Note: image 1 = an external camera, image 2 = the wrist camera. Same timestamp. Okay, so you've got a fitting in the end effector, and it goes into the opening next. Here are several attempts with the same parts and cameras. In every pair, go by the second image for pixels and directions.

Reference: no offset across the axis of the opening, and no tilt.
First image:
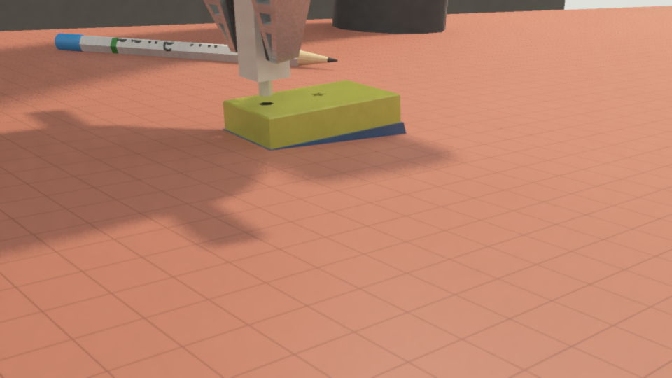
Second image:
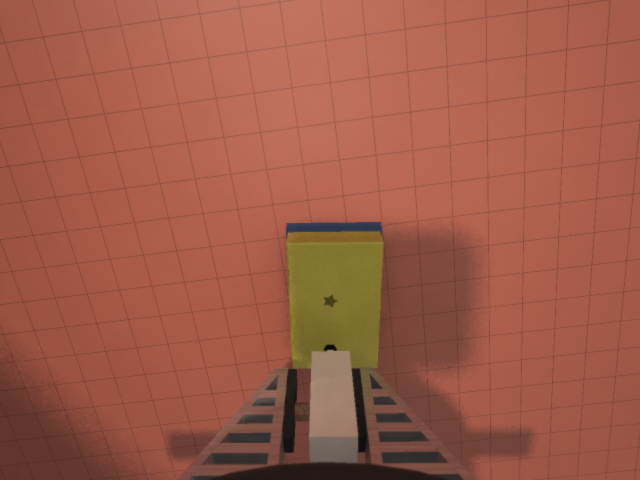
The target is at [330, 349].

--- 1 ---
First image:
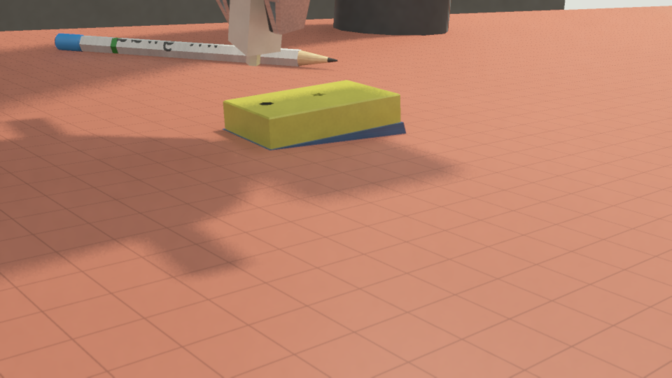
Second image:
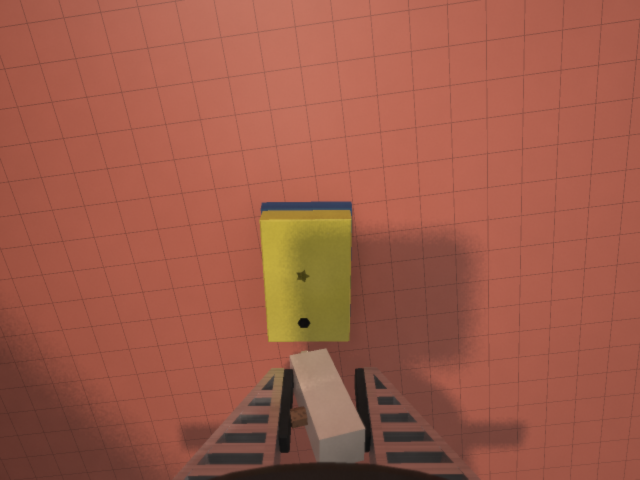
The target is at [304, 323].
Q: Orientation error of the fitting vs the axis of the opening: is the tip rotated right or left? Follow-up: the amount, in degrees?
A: 16° left
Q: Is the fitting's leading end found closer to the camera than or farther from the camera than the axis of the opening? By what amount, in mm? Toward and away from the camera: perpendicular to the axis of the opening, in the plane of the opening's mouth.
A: 3.5 mm farther
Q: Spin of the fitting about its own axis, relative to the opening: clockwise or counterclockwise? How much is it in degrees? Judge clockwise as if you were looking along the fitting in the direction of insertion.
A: 0°
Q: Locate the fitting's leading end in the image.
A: [304, 355]

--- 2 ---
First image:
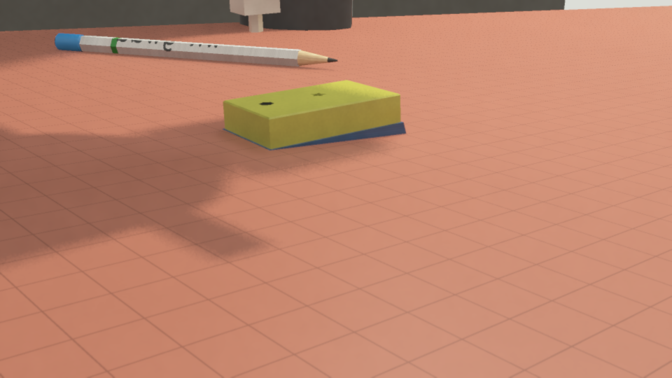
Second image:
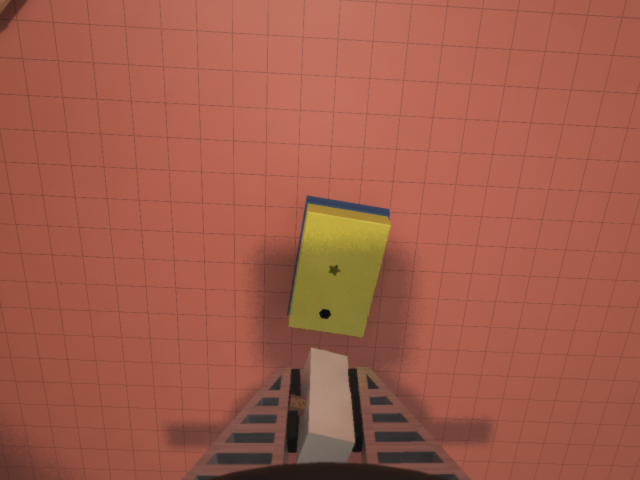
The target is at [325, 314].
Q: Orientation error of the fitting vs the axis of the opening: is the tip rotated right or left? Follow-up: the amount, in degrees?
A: 0°
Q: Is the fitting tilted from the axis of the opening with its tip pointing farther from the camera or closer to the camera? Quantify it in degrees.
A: 0°
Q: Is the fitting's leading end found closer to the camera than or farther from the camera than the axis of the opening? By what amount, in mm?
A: 1.6 mm farther
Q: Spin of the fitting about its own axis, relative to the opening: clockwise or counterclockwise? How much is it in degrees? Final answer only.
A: 7° clockwise
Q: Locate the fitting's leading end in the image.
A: [324, 354]

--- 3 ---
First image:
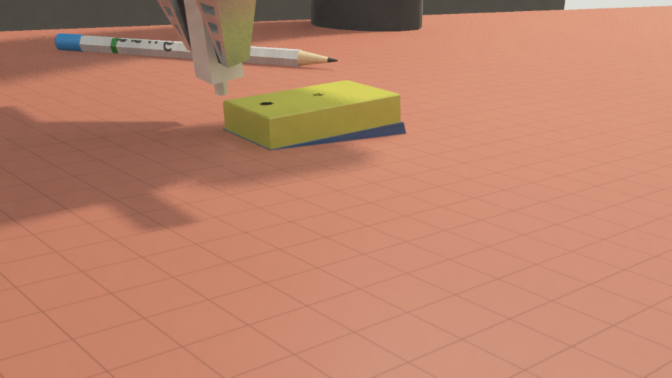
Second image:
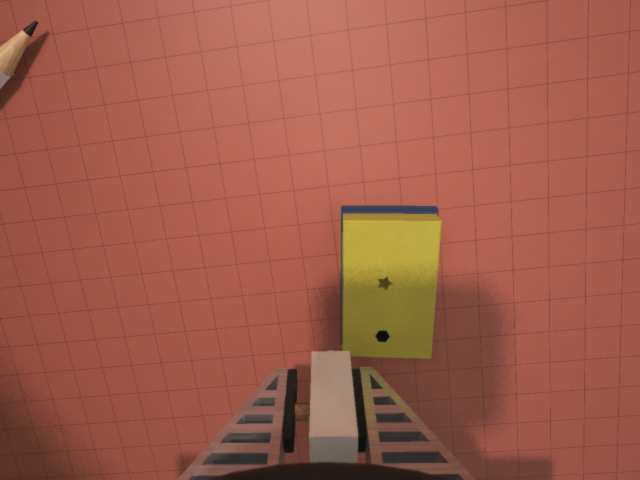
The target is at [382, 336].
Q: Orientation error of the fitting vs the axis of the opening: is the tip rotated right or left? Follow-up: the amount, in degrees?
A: 3° left
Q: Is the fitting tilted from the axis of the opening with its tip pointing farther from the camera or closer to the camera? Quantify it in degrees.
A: 5° closer
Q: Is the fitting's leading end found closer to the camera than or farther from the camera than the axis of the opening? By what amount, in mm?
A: 5.5 mm farther
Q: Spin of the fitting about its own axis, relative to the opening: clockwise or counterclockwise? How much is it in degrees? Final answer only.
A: 0°
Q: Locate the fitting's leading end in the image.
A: [330, 354]

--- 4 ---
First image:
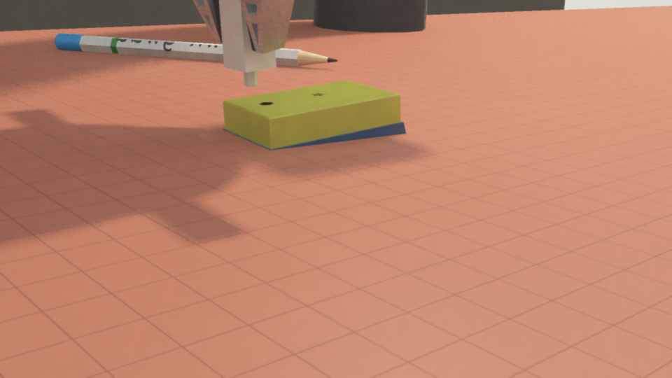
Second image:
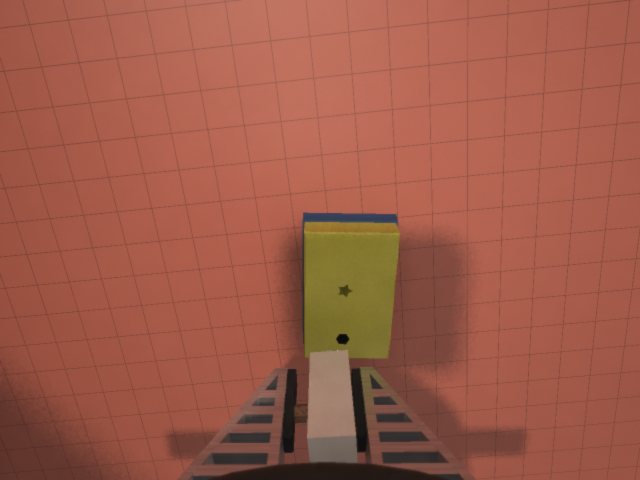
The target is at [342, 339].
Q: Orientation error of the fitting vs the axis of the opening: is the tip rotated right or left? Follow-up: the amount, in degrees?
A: 0°
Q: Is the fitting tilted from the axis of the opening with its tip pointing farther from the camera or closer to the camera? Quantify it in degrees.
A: 0°
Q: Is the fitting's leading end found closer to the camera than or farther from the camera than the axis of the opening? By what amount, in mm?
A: 1.9 mm farther
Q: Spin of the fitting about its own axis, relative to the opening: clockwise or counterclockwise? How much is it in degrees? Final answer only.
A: 5° counterclockwise
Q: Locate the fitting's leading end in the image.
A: [329, 354]
